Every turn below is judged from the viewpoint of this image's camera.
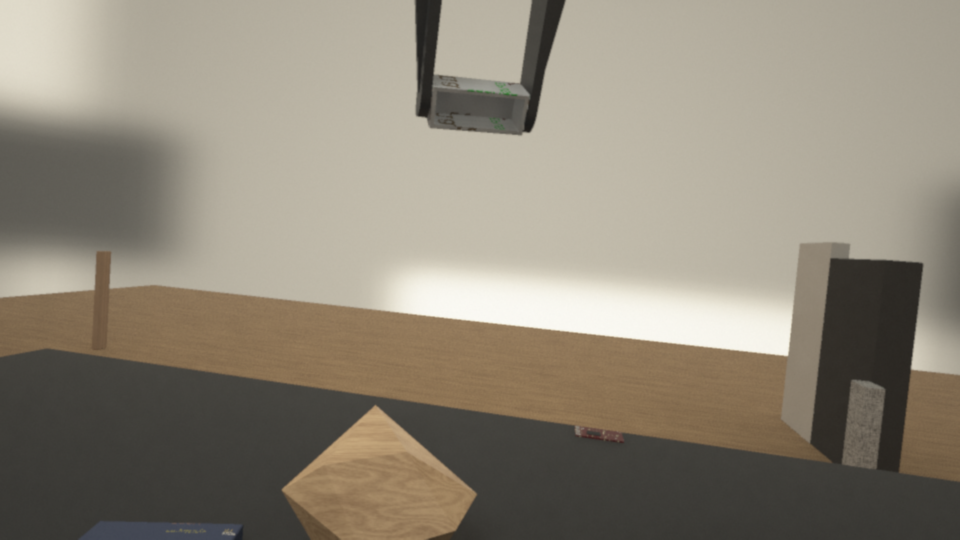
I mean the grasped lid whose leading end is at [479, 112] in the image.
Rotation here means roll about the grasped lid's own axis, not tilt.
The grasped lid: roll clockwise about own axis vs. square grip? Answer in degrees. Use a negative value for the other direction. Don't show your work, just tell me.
-3.6
